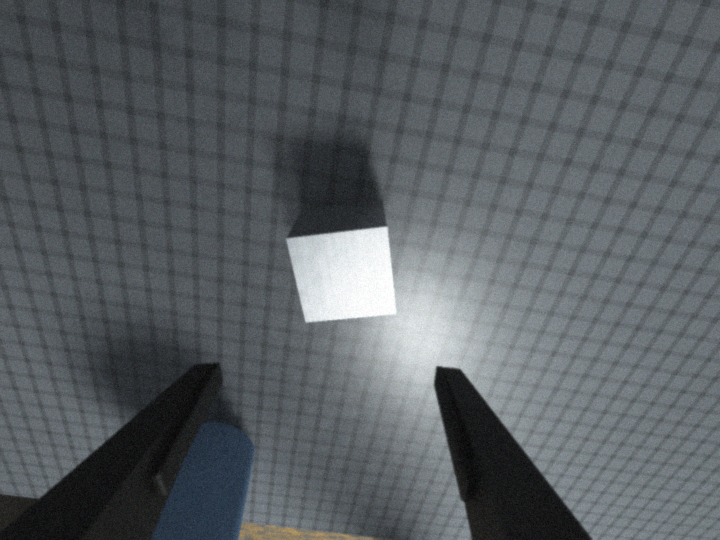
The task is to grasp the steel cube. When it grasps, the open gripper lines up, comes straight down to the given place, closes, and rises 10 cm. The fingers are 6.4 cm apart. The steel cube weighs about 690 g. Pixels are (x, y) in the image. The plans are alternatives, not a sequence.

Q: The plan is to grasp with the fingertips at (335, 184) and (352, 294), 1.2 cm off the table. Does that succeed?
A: Yes.

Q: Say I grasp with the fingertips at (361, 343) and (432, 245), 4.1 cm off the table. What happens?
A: It slips out as the fingers close.

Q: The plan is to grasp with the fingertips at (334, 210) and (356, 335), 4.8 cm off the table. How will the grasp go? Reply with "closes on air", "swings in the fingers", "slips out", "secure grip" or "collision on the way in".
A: closes on air

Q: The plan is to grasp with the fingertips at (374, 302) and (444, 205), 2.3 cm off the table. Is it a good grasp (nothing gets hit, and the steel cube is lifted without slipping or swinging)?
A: No

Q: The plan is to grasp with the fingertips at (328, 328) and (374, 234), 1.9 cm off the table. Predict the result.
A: A finger hits the steel cube on the way in.

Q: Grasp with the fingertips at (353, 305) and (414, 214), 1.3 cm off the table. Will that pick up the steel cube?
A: No.
